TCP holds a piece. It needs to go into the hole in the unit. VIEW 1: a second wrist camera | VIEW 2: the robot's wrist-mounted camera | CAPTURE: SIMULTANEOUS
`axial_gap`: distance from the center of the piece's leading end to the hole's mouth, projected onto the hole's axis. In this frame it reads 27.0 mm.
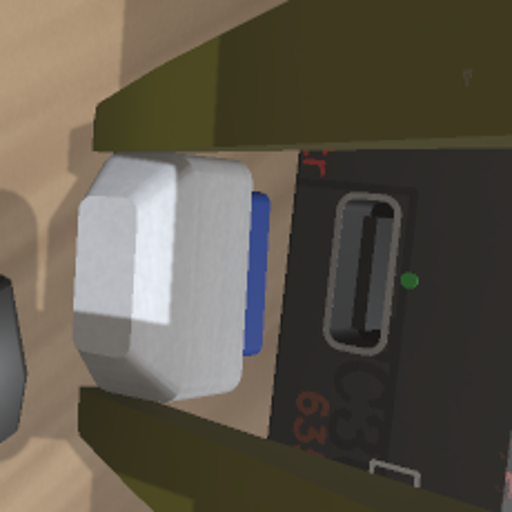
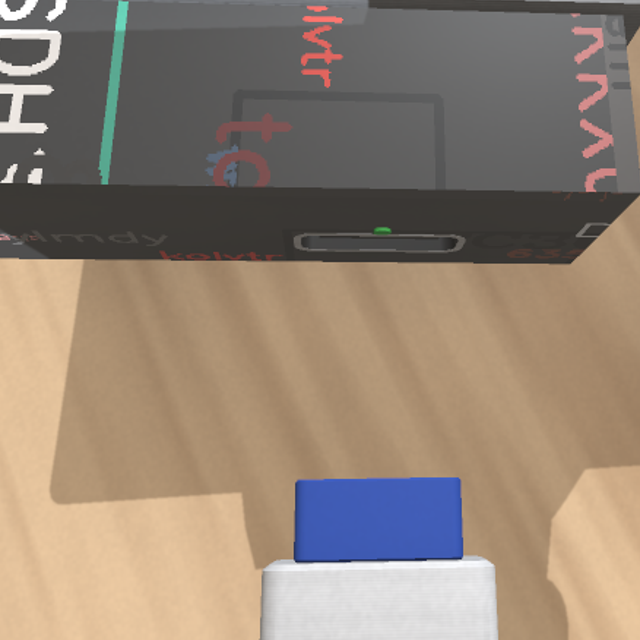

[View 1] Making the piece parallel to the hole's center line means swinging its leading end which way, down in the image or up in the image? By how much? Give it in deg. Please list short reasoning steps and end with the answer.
Leading end at (242, 272)
20 mm back along its center line: (140, 274)
If it were straight, that would be at (141, 273)
The difference has a component of 1.5 px down in the image
At about 9.85 px/mm, that's 1.5 / 9.85 = 0.2 mm
Its back end leans asin(0.2 / 20) = 1° that way, so its leading end points up in the image
Answer: Down, 1°
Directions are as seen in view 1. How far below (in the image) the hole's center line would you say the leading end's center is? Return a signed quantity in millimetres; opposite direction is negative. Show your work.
Leading end at (242, 272), hole at (361, 273)
Gap along the axis ≈ 27.0 mm
Pushed straight in, it lands at (349, 271)
Its miss has a component of 2.1 px up in the image
Scale that way ≈ 7.69 px/mm
Offset = 2.1 / 7.69 = 0.3 mm
Answer: -0.3
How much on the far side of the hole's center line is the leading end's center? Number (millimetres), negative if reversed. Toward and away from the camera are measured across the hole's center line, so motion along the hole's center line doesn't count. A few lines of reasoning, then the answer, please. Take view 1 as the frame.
View 1: leading end at (242, 272), hole at (361, 273)
View 2: leading end at (378, 478), hole at (379, 243)
Let g be the gap along the axis, d the offset away from view 1's camera, and s the offset downward in view 1
s ≈ -0.3 mm
In view 1 it looks 12.4 mm out along the axis: 0.41 g + 0.91 d = 12.4
In view 2 it looks 26.5 mm out along the axis: 0.97 g + 0.25 d - 0.03 s = 26.5
Solving: g = 26.9 mm, d = 1.5 mm
Answer: 1.5
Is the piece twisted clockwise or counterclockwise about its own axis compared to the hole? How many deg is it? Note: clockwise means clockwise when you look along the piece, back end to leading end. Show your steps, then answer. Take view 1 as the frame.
Across its leading end, its midline runs from (238, 353) to (247, 191)
Matched to the hole, that would run from (234, 352) to (251, 191)
So it's rolled about 3° counterclockwise
Answer: Counterclockwise, 3°
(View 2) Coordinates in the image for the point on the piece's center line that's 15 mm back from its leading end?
(379, 627)
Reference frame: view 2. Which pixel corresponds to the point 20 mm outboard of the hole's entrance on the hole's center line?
(379, 413)
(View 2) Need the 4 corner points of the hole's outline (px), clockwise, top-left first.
(300, 235), (460, 236), (453, 250), (301, 249)
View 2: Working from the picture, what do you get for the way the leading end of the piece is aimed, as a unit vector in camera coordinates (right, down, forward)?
[-0.02, -0.93, 0.37]
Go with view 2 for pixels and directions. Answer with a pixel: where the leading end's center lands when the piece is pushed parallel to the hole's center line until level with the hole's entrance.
(378, 246)
